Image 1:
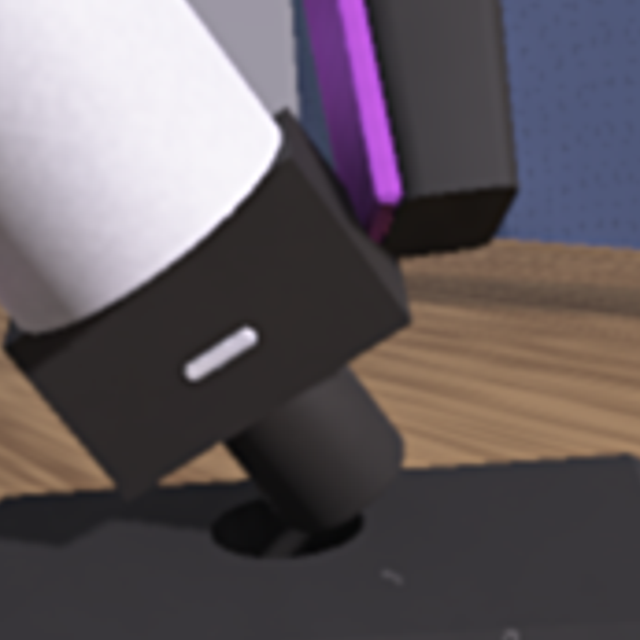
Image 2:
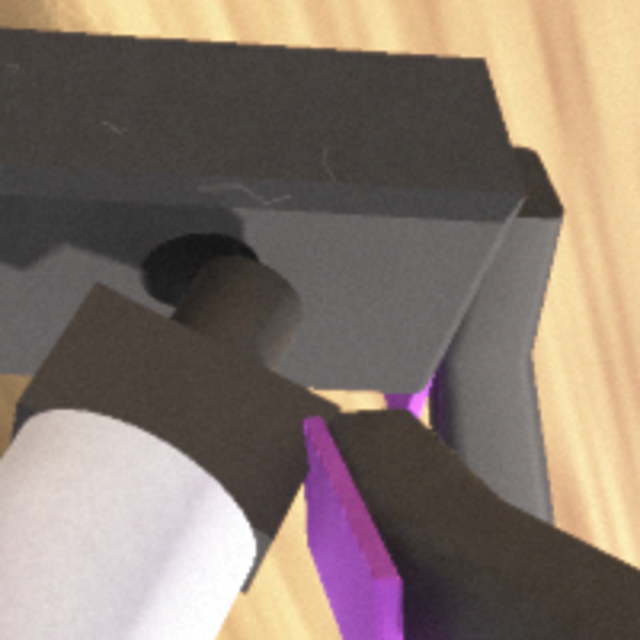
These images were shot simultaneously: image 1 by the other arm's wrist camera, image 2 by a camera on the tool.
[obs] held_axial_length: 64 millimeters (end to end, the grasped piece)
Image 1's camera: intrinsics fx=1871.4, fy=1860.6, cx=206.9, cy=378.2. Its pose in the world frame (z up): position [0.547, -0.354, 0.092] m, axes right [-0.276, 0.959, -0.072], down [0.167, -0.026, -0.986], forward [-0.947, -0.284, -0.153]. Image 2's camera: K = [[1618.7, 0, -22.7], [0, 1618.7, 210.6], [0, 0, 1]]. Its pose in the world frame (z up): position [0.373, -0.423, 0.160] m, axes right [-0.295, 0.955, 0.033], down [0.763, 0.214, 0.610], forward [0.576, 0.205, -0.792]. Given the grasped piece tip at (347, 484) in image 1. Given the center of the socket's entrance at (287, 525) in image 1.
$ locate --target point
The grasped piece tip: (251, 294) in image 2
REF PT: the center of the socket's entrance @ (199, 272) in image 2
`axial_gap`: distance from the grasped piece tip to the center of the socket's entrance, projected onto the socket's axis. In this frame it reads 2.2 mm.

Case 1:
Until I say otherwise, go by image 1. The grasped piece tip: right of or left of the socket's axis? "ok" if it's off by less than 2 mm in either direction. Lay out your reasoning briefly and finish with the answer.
Tip at (347, 484), socket at (287, 525)
Gap along the axis ≈ 2.2 mm
Pushed straight in, it lands at (349, 518)
Its miss has a component of 62.9 px right
Scale that way ≈ 16.98 px/mm
Offset = 62.9 / 16.98 = 3.7 mm
Answer: Right
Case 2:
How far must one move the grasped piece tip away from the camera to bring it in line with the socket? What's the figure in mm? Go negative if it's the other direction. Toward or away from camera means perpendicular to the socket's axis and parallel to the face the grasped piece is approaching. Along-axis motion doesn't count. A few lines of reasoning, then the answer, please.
Image 1: tip at (347, 484), socket at (287, 525)
Image 2: tip at (251, 294), socket at (199, 272)
Let g be the gap along the axis, d the offset away from image 1's camera, and s the offset to the right in image 1
s ≈ 3.7 mm
In image 1 it looks 2.1 mm out along the axis: 0.91 g + 0.42 d - 0.01 s = 2.1
In image 2 it looks 2.1 mm out along the axis: 0.78 g - 0.61 d + 0.15 s = 2.1
Solving: g = 2.2 mm, d = 0.3 mm
Answer: -0.3
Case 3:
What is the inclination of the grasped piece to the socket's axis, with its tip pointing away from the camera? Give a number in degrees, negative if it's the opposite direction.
+5
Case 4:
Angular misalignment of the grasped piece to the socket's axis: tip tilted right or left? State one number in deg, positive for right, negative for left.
+30
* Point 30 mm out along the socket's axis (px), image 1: (242, 19)
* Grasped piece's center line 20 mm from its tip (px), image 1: (144, 223)
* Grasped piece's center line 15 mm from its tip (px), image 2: (164, 445)
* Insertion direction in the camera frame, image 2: [0.00, -0.75, 0.66]
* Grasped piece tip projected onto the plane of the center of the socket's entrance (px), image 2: (248, 271)
